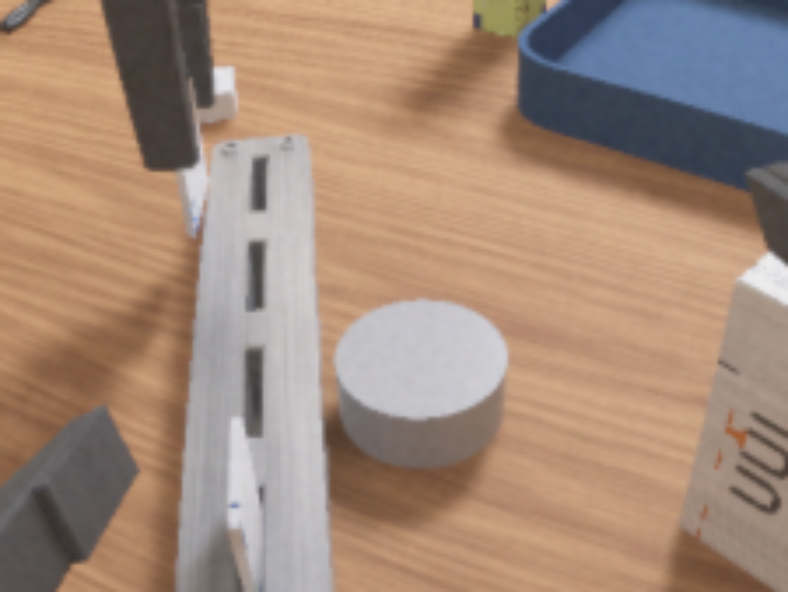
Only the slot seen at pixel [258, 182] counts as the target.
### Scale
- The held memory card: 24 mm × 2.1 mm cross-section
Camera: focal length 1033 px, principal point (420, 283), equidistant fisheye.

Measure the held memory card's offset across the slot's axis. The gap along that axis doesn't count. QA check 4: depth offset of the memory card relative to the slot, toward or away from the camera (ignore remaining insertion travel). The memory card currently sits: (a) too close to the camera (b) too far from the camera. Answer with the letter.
a
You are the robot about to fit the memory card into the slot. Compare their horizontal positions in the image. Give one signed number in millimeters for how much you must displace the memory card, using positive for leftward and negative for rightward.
-16.3 mm
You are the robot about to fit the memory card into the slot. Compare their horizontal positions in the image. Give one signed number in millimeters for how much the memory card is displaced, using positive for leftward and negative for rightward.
+16.3 mm
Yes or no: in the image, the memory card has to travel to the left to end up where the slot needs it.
No
